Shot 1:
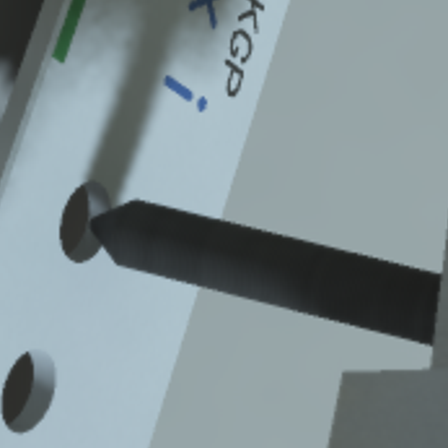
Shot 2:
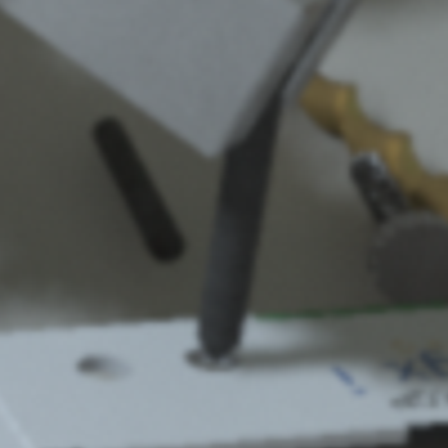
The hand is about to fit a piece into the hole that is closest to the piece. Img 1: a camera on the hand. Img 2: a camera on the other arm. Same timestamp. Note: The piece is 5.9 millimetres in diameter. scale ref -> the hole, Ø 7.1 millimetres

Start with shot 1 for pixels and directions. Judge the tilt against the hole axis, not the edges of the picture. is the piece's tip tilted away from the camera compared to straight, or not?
no

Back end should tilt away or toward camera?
toward

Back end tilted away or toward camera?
away

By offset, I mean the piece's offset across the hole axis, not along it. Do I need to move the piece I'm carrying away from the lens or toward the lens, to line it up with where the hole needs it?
I need to move it toward the lens.

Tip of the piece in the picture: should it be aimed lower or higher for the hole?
lower

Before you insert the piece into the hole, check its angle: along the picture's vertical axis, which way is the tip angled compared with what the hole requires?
Up

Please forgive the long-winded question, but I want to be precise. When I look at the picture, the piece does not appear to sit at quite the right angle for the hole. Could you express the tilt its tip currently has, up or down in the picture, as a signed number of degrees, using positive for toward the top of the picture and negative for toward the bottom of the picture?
+3°
